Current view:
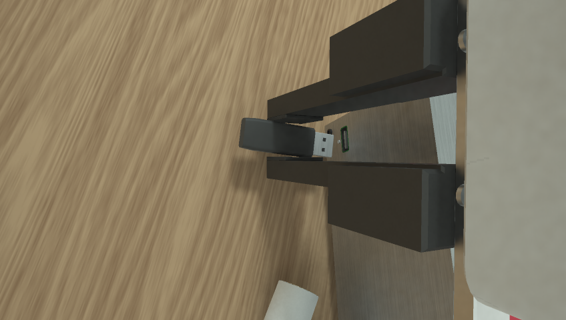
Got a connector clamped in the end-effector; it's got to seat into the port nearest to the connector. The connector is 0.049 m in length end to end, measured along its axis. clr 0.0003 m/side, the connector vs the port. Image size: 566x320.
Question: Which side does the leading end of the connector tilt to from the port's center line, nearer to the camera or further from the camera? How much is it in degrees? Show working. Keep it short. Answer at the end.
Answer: If it were straight, the connector would be seen about 57° from end-on
It's seen about 59° from end-on
Its back end leans 59 - 57 = 2° further from the camera, so its leading end points nearer to the camera
Answer: nearer, 2°
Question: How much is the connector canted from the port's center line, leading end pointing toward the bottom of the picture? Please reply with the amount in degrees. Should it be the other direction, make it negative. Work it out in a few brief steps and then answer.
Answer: Leading end at (330, 146)
30 mm back along its center line: (279, 138)
If it were straight, that would be at (279, 142)
The difference has a component of 4.0 px toward the top of the picture
At about 2.01 px/mm, that's 4.0 / 2.01 = 2.0 mm
Its back end leans asin(2.0 / 30) = 4° that way, so its leading end points toward the bottom of the picture
Answer: 4
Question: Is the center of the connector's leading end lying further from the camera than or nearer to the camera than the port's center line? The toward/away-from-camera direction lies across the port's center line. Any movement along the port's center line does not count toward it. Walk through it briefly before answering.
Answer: Leading end at (330, 146), port at (344, 139)
Gap along the axis ≈ 5.6 mm
Pushed straight in, it lands at (339, 147)
Its miss has a component of 4.3 px further from the camera
Scale that way ≈ 1.07 px/mm
Offset = 4.3 / 1.07 = 4.0 mm
Answer: further
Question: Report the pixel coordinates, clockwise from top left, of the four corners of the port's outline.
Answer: (341, 129), (346, 126), (348, 149), (342, 151)
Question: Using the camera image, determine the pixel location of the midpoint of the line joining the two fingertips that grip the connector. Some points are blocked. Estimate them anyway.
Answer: (284, 139)
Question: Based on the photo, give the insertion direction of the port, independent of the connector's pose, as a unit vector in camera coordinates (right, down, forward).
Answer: [0.90, 0.05, 0.42]
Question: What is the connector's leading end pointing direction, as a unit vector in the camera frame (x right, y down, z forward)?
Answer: [0.91, 0.12, 0.41]
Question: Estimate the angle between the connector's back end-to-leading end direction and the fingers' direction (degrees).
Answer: 92°
